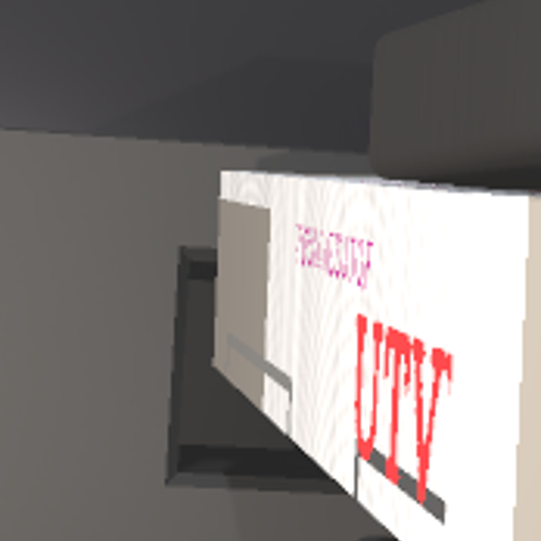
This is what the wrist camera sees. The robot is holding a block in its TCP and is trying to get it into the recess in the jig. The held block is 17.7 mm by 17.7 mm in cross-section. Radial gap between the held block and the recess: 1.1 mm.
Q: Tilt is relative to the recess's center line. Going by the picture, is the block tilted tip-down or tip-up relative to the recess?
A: tip-up
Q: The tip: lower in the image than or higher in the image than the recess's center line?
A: higher
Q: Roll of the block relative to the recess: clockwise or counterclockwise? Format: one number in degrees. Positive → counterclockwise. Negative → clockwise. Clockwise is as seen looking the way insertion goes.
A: +2
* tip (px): [313, 271]
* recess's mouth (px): [290, 372]
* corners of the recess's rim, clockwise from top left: [191, 259], [400, 272], [388, 483], [178, 473]
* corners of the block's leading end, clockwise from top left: [220, 170], [412, 177], [404, 370], [213, 365]
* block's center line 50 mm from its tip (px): [451, 322]
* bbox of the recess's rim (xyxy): [178, 259, 400, 483]
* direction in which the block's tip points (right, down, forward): [-0.12, -0.07, 0.99]
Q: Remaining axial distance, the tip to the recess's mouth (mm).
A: Unclear from nearly end-on: probably 0 to 13 mm. A look from the side would help.
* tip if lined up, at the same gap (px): [300, 373]
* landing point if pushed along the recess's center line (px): [302, 273]
